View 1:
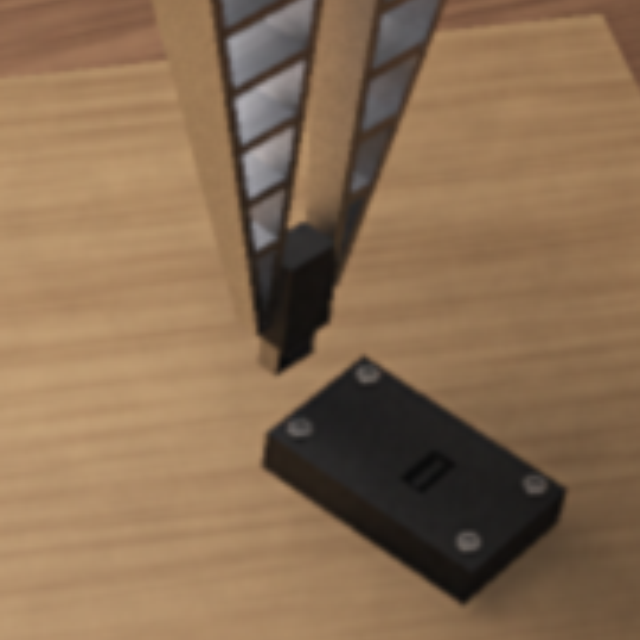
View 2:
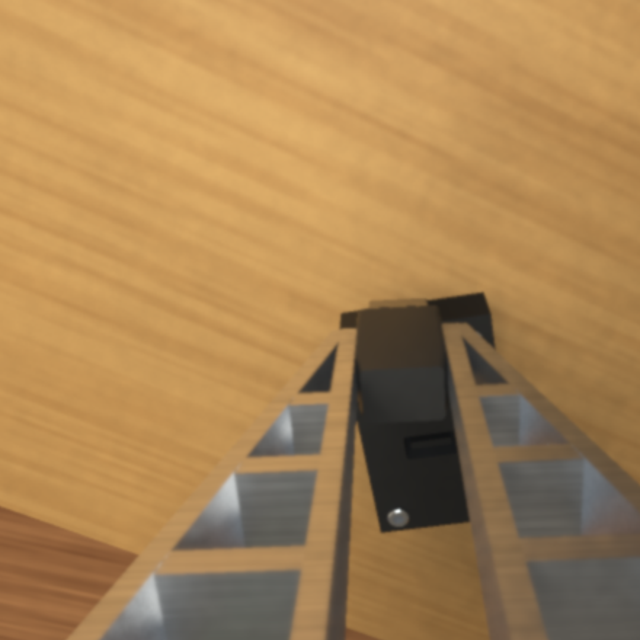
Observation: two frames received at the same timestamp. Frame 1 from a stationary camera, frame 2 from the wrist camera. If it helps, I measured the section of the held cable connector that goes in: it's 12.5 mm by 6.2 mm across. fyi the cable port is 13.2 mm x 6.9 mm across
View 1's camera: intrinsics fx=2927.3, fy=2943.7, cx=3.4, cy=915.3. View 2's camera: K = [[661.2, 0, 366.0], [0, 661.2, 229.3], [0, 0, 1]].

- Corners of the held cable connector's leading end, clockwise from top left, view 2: [368, 300], [426, 297], [428, 323], [370, 326]
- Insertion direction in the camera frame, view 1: [-0.03, 0.57, 0.82]
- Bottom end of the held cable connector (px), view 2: [398, 312]
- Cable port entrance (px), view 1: [428, 471]
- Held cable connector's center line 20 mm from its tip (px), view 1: [292, 290]
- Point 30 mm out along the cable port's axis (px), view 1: [449, 374]
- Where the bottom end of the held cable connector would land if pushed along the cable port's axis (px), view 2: [397, 296]
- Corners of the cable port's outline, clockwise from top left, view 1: [398, 478], [434, 448], [458, 464], [422, 494]
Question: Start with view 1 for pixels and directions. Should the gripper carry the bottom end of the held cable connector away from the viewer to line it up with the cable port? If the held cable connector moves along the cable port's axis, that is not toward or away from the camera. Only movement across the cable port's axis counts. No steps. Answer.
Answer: No
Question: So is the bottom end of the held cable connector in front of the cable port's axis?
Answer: No
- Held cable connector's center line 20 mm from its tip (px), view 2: [400, 357]
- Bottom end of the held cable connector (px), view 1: [286, 358]
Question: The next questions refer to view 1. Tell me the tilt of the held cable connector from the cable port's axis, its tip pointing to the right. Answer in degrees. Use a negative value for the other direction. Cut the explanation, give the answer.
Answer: 2
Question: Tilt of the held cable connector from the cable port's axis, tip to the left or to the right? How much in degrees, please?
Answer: 2° right
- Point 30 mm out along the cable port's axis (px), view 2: [442, 542]
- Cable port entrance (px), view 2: [431, 445]
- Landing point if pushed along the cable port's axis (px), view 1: [282, 381]
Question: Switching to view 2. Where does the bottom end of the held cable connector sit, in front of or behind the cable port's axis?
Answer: In front
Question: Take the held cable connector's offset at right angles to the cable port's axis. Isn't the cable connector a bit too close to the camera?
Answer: Yes
